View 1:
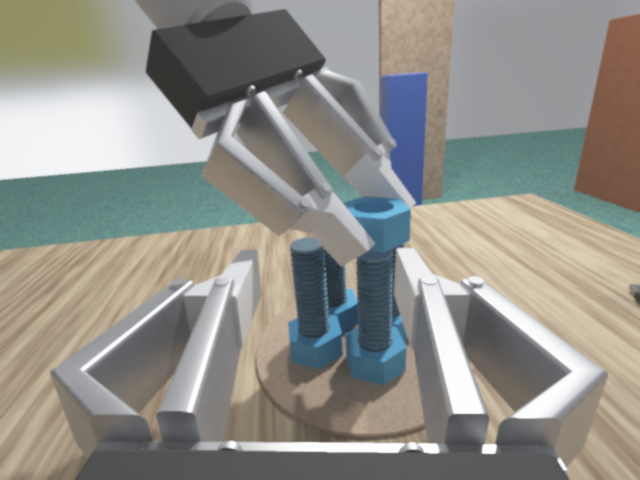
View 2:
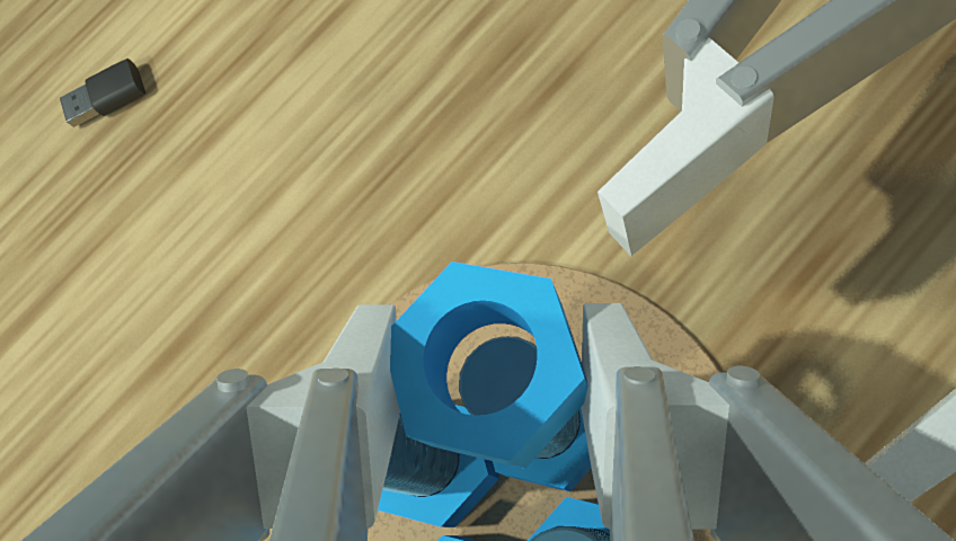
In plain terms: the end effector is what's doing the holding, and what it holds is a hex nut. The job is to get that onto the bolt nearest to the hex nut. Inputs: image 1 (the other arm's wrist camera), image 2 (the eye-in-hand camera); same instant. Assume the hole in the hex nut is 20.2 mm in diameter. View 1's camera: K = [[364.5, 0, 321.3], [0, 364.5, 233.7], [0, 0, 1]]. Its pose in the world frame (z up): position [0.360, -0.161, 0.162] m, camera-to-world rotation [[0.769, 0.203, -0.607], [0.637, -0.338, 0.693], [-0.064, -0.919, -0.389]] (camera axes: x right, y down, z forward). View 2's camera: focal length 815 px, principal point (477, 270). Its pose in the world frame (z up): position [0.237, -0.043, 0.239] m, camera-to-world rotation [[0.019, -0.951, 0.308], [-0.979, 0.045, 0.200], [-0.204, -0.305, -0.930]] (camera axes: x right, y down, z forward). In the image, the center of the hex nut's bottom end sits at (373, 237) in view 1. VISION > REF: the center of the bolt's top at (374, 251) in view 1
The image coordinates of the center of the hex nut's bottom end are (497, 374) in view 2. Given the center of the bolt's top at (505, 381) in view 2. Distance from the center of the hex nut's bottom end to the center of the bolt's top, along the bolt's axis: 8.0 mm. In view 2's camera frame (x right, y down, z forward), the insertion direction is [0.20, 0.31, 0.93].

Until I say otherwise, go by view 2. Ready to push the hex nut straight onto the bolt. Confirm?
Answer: Yes. It's lined up and straight, so slide it straight on.
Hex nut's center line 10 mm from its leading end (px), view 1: (373, 219)
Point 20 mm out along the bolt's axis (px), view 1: (373, 216)
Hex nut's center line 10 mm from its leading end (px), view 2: (487, 364)
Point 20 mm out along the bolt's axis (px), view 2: (485, 362)
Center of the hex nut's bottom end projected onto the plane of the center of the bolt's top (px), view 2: (505, 382)
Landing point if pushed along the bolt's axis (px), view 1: (373, 251)
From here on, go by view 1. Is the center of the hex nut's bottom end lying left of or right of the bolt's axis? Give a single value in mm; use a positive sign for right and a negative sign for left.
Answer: -0.1
